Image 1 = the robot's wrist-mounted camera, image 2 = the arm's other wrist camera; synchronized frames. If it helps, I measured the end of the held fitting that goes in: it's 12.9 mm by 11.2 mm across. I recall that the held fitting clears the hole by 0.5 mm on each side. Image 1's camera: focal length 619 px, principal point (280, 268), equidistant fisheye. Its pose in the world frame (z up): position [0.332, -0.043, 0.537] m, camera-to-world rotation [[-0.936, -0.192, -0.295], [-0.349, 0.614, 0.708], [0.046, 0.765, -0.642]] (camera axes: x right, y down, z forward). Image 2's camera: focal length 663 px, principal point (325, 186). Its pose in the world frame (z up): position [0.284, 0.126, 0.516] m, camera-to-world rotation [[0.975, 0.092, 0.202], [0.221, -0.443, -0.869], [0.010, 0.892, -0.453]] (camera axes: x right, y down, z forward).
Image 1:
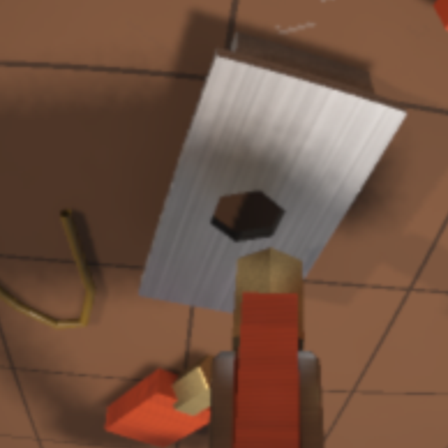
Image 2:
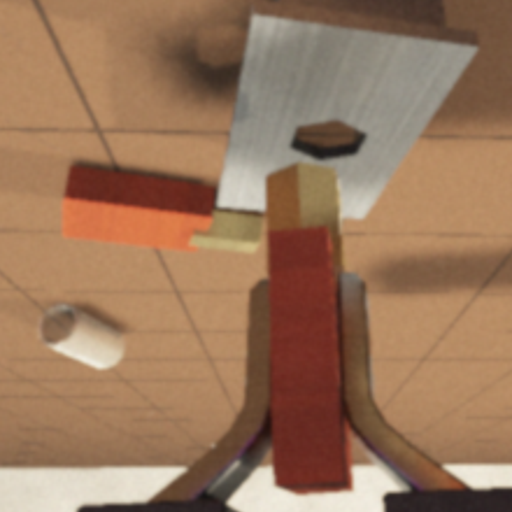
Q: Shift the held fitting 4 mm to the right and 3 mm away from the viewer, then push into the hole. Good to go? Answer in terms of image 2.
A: Not yet. Tilt the held fitting's rear end 3° to the left, pivoting on its leading end. Turn it 18° clockwise, as seen from its rear end. Then make that move, and guide it straight in.
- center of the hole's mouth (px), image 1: (247, 217)
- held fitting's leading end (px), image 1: (269, 270)
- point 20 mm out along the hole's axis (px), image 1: (248, 307)
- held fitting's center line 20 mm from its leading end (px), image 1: (267, 370)
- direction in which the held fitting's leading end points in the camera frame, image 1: [0.01, -0.77, 0.63]
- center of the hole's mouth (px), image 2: (327, 141)
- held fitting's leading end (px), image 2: (303, 180)
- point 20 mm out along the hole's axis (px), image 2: (329, 251)
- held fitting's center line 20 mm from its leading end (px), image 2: (309, 301)
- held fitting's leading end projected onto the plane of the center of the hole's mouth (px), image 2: (303, 130)
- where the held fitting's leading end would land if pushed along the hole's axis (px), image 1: (267, 231)
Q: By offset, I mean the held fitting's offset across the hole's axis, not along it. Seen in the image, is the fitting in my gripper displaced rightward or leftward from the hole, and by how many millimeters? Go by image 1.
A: Rightward, 4 mm
